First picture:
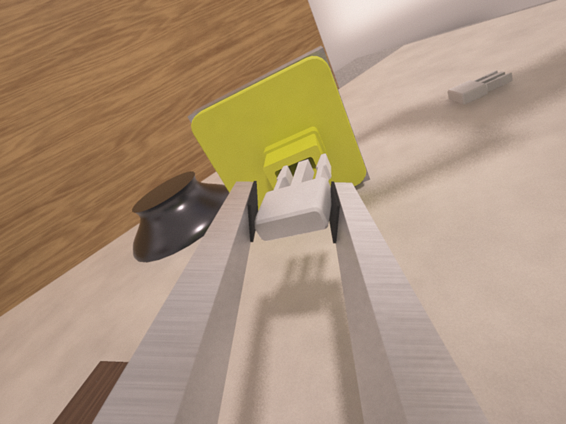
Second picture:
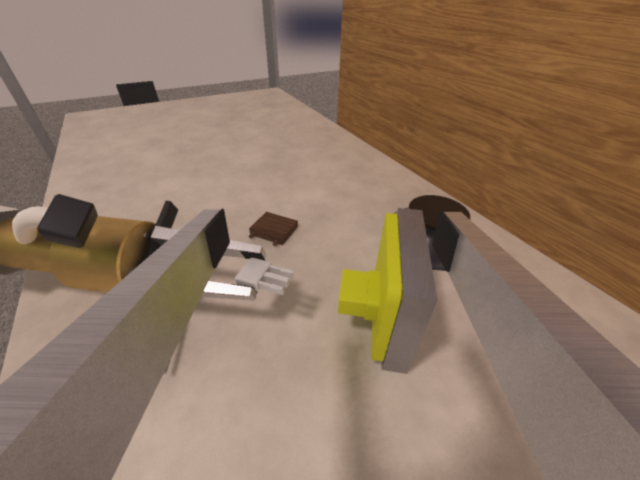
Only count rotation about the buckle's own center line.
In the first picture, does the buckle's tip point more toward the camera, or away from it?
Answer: away

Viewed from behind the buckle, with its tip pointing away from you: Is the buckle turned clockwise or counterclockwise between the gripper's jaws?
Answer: counterclockwise

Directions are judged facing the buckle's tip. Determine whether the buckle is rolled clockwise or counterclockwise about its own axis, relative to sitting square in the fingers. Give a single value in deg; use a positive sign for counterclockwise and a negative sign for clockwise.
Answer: -25

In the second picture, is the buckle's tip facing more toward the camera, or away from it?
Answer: toward
